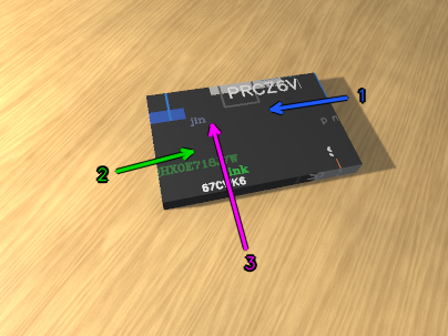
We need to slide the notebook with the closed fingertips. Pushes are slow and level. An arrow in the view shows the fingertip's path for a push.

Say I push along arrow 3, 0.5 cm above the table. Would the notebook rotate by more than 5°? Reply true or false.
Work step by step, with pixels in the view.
The push goes from (245, 248) to (212, 125).
In the view, it goes mostly up.
The center of mass is at (248, 133).
The push's line passes left of the center of mass.
Pushing up, left of the center of mass, turns it clockwise.
Answer: true
